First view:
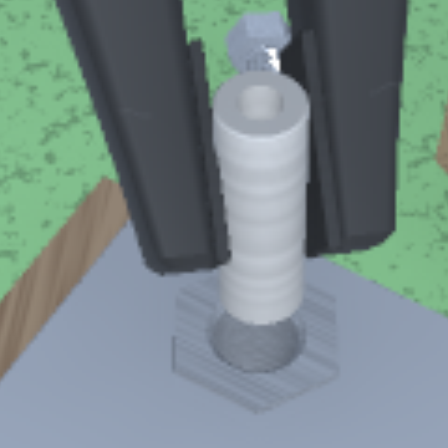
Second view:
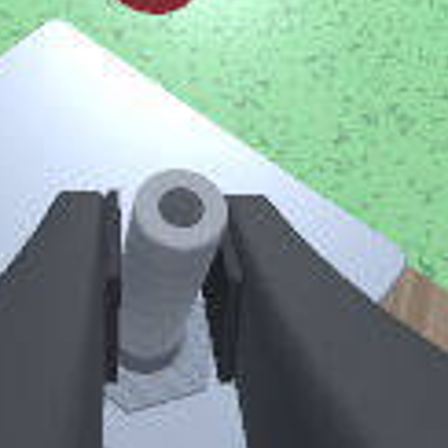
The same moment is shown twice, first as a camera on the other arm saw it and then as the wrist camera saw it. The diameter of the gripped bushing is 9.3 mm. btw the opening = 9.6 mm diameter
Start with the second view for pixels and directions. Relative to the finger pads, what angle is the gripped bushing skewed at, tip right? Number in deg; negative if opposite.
-4
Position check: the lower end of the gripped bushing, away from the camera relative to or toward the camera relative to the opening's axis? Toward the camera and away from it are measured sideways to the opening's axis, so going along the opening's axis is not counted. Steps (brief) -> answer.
The second view: tip at (145, 323), opening at (144, 338)
The first view: tip at (261, 290), opening at (256, 331)
Let g be the gap along the axis, d the offset away from the second view's camera, and s the offset to the right in the second view
s ≈ -0.1 mm
In the second view it looks 1.9 mm out along the axis: 0.42 g + 0.91 d = 1.9
In the first view it looks 4.5 mm out along the axis: 0.59 g - 0.79 d - 0.14 s = 4.5
Solving: g = 6.4 mm, d = -0.9 mm
=> toward
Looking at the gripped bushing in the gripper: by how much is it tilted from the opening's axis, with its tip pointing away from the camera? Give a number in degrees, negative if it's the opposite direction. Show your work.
If it were straight, the gripped bushing would be seen about 26° from end-on
It's seen about 24° from end-on
Its back end leans 26 - 24 = 2° toward the camera, so its tip points away from the camera
=> 2
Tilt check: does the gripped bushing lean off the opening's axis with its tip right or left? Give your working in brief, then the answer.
Tip at (145, 323)
20 mm back along its center line: (168, 248)
If it were straight, that would be at (156, 242)
The difference has a component of 13.4 px right
At about 9.57 px/mm, that's 13.4 / 9.57 = 1.4 mm
Its back end leans asin(1.4 / 20) = 4° that way, so its tip points left
=> left
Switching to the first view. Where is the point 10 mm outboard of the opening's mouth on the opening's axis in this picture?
(263, 276)
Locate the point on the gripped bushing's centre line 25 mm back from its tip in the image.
(260, 129)
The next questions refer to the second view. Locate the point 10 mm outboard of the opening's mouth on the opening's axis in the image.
(149, 304)
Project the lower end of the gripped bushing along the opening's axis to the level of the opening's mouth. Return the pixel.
(142, 343)
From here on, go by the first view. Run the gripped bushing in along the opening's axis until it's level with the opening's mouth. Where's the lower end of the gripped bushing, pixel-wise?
(257, 325)
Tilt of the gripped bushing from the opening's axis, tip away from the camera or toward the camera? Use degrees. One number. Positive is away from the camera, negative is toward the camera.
-1
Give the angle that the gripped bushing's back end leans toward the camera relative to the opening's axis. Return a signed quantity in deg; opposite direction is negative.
-1
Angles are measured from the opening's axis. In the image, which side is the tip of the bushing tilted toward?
Right
